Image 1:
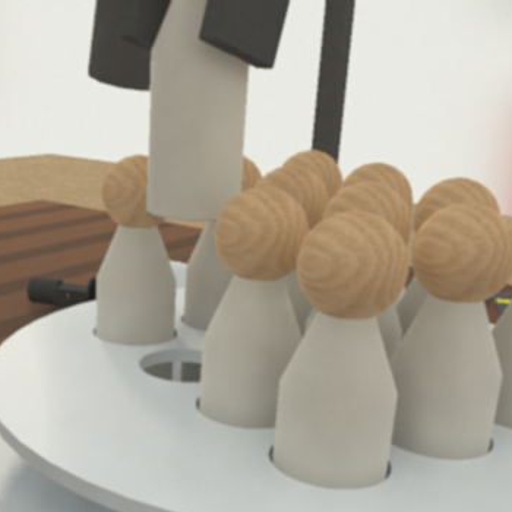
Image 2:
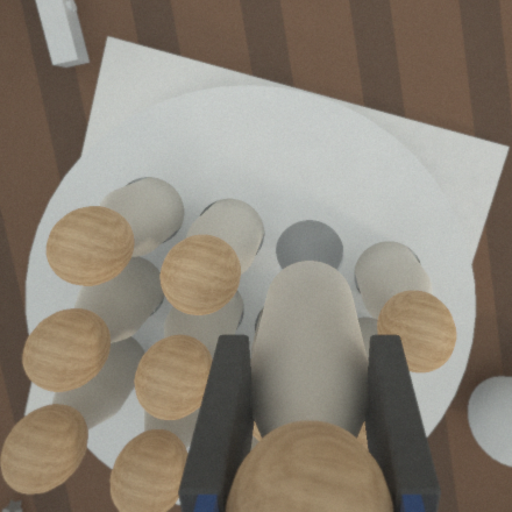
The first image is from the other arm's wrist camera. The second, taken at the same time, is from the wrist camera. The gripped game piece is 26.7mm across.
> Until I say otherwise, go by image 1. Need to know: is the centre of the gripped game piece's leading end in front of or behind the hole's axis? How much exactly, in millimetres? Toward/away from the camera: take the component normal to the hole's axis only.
0.0 mm
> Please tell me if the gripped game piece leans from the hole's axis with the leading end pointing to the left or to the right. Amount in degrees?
0 degrees
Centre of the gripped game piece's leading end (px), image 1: (192, 212)
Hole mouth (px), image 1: (185, 364)
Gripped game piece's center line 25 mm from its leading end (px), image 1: (197, 122)
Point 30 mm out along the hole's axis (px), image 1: (190, 269)
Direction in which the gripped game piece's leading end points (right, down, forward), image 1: [-0.04, 0.94, 0.34]
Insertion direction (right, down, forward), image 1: [-0.04, 0.94, 0.34]
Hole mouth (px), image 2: (309, 253)
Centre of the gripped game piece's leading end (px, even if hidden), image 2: (309, 301)
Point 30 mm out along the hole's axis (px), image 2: (309, 281)
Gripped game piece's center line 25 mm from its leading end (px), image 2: (309, 344)
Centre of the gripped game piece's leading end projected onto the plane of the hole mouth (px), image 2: (309, 253)
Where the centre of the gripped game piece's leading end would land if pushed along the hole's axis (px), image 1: (185, 364)
